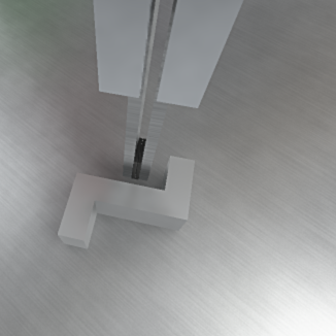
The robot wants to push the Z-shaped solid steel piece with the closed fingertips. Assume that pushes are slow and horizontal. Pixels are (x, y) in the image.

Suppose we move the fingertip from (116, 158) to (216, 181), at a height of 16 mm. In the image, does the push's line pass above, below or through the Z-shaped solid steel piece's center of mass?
Above it

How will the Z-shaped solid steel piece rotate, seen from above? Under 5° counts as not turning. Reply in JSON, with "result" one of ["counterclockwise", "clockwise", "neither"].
{"result": "clockwise"}
